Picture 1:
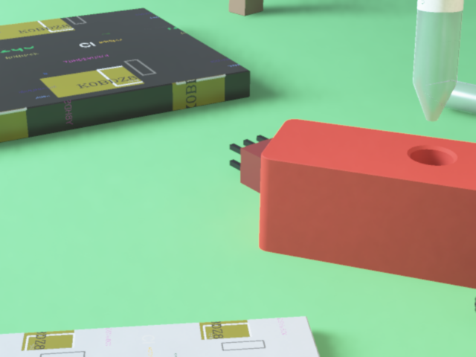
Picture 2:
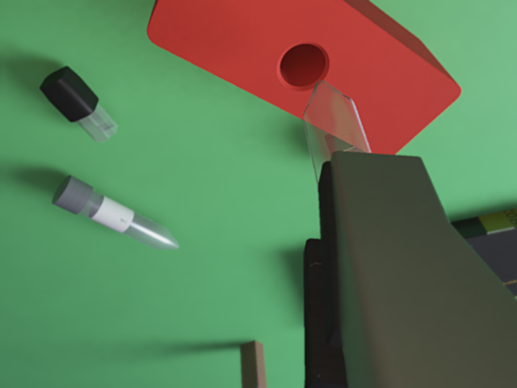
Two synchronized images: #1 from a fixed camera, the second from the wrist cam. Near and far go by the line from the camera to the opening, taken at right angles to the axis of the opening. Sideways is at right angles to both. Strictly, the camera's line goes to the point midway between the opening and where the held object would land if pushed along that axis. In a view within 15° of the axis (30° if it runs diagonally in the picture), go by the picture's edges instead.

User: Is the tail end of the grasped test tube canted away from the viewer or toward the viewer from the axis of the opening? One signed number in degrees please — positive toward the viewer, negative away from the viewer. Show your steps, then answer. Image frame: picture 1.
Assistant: Tip at (431, 120)
30 mm back along its center line: (437, 37)
If it were straight, that would be at (441, 39)
The difference has a component of 2.4 px away from the viewer
At about 0.82 px/mm, that's 2.4 / 0.82 = 2.9 mm
Its tail end leans asin(2.9 / 30) = 6° that way, so its tip points toward the viewer
=> -6
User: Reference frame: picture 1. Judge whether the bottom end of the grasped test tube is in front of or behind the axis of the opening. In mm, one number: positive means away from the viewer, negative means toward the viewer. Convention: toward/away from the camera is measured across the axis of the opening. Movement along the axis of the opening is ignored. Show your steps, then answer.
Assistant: Picture 1: tip at (431, 120), opening at (432, 155)
Picture 2: tip at (320, 85), opening at (303, 67)
Let g be the gap along the axis, d the offset away from picture 1's camera, and s the offset to the right in picture 1
s ≈ -1.7 mm
In picture 1 it looks 12.6 mm out along the axis: 0.92 g + 0.4 d = 12.6
In picture 2 it looks 3.5 mm across the axis (right is positive): -0.76 d - 0.65 s = 3.5
Solving: g = 15.1 mm, d = -3.2 mm
=> -3.2
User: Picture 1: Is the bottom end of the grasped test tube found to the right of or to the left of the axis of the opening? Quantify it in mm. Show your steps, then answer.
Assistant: Tip at (431, 120), opening at (432, 155)
Gap along the axis ≈ 15.1 mm
Pushed straight in, it lands at (427, 158)
Its miss has a component of 4.6 px to the left
Scale that way ≈ 2.77 px/mm
Offset = 4.6 / 2.77 = 1.7 mm
=> Left, 1.7 mm
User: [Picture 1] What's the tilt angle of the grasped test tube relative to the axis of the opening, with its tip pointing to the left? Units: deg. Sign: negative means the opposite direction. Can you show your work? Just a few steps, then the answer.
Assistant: Tip at (431, 120)
30 mm back along its center line: (437, 37)
If it were straight, that would be at (441, 39)
The difference has a component of 4.0 px to the left
At about 2.96 px/mm, that's 4.0 / 2.96 = 1.4 mm
Its tail end leans asin(1.4 / 30) = 3° that way, so its tip points to the right
=> -3
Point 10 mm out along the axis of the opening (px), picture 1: (435, 130)
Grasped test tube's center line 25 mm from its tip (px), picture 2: (336, 142)
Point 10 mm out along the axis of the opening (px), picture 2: (308, 83)
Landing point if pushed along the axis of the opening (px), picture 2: (312, 61)
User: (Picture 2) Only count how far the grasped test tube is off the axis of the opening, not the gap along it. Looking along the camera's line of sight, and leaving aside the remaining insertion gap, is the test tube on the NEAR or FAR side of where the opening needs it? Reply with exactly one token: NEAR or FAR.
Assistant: NEAR
